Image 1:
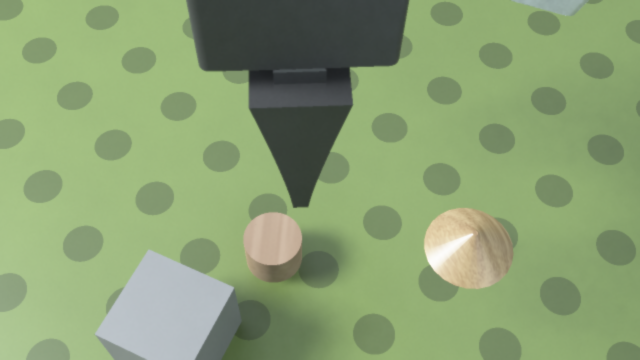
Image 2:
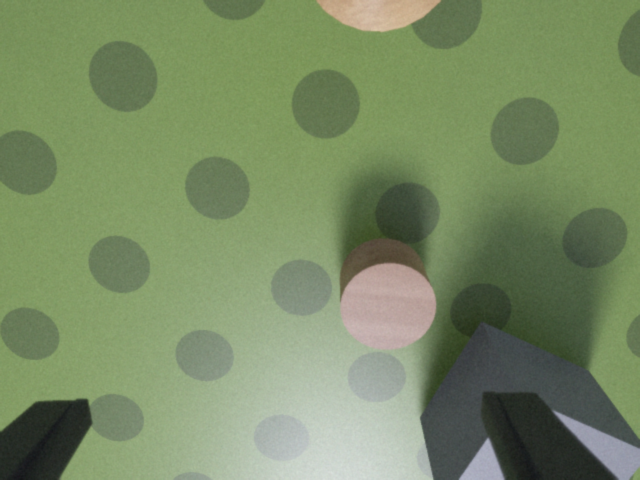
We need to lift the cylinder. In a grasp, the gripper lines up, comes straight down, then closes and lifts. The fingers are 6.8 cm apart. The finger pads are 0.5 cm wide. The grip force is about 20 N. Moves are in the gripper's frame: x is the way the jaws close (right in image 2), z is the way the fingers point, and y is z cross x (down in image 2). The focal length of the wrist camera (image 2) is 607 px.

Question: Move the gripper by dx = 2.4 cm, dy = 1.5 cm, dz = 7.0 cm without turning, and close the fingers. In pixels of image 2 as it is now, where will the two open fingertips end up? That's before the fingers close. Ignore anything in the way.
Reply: [271, 307] and [506, 302]

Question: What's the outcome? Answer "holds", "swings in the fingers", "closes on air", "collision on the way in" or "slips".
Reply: holds
